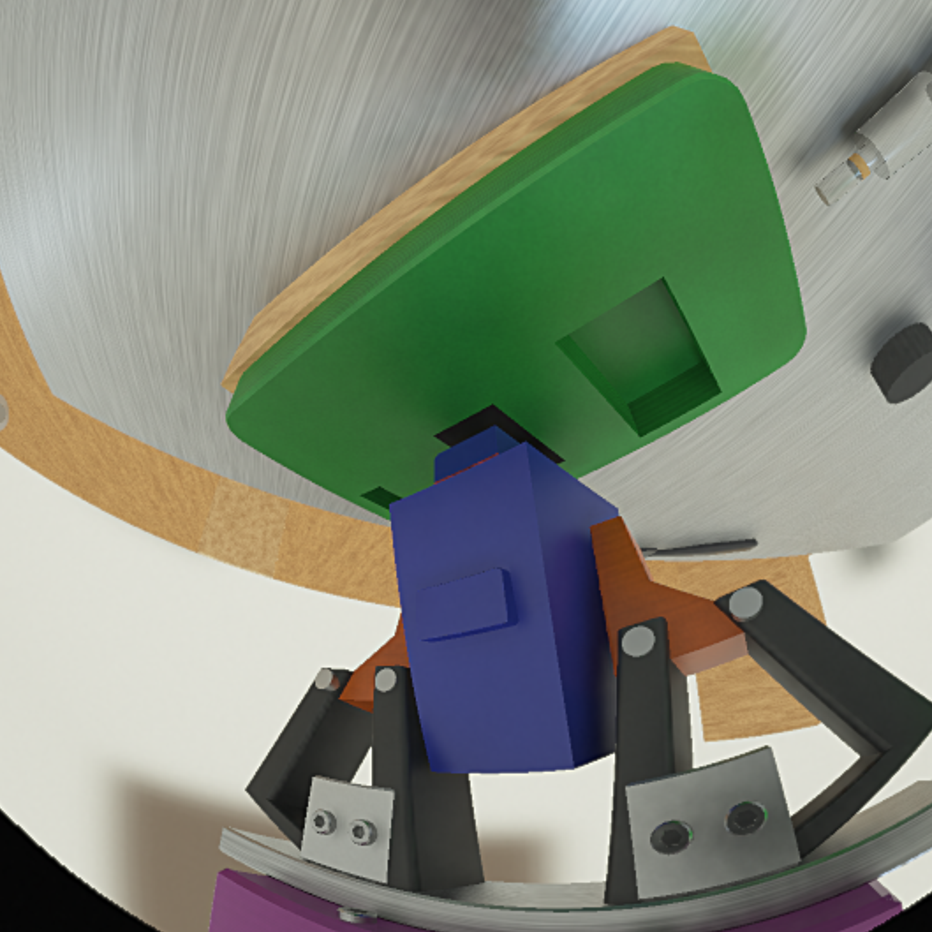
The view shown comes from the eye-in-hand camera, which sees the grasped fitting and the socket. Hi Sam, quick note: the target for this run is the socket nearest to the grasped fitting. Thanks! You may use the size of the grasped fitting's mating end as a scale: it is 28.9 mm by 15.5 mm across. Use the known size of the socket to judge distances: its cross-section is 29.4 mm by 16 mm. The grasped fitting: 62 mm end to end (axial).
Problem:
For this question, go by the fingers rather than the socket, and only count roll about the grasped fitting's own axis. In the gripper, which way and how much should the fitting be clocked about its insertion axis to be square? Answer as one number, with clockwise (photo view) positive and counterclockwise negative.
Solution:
9°
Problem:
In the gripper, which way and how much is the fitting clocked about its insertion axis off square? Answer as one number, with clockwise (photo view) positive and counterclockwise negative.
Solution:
-9°
